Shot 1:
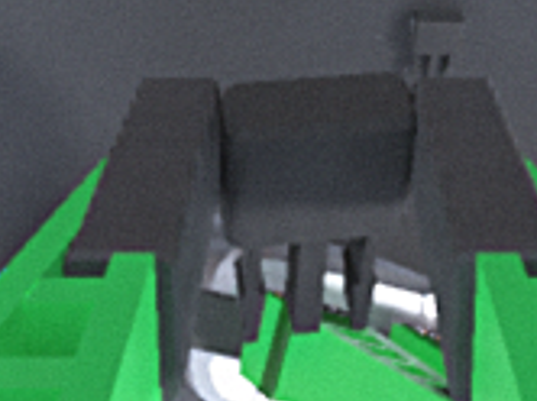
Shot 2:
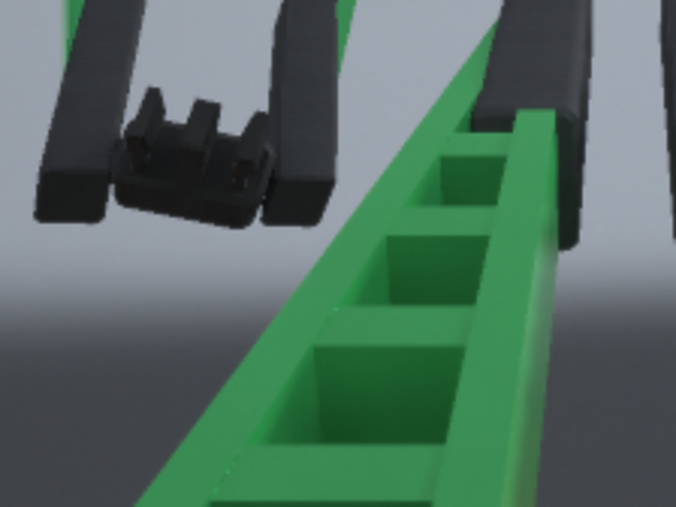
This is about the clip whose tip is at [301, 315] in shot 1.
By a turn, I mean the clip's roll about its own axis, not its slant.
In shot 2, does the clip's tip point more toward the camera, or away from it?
toward
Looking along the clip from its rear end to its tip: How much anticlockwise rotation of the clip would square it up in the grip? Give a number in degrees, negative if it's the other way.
-11
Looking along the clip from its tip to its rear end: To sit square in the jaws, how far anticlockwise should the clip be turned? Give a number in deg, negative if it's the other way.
11
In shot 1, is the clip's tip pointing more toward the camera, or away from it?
away
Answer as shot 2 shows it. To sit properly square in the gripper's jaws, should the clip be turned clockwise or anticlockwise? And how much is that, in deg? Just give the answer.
11° anticlockwise
